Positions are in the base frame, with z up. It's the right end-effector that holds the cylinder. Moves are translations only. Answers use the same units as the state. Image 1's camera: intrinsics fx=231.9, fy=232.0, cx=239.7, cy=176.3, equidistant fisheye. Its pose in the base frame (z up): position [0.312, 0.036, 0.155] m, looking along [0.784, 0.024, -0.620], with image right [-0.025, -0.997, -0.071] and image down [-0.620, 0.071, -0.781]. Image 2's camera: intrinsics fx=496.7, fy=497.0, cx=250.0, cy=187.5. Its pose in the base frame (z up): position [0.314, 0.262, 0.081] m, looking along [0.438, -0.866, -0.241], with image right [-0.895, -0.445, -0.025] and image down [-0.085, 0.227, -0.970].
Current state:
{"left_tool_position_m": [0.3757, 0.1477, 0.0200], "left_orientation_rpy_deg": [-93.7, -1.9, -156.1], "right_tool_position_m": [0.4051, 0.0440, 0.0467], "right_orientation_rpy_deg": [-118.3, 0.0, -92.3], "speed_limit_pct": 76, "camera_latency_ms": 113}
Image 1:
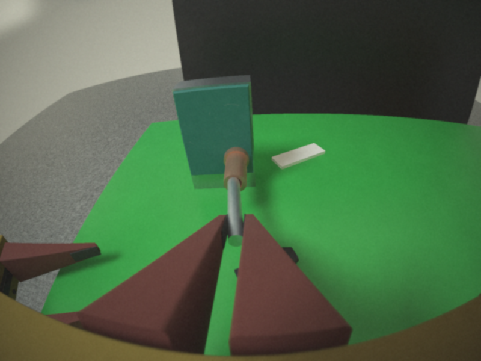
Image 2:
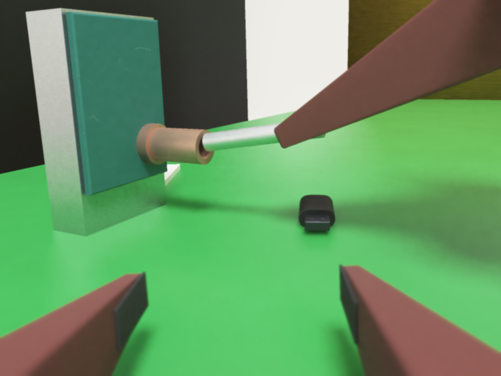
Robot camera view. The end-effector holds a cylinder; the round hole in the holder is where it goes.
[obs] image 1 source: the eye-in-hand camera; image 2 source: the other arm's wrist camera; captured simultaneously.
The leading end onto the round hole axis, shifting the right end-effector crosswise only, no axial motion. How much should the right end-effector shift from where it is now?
[0.0000, -0.0009, -0.0028]

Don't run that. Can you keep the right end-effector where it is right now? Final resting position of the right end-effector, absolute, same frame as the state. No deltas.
[0.4051, 0.0440, 0.0467]
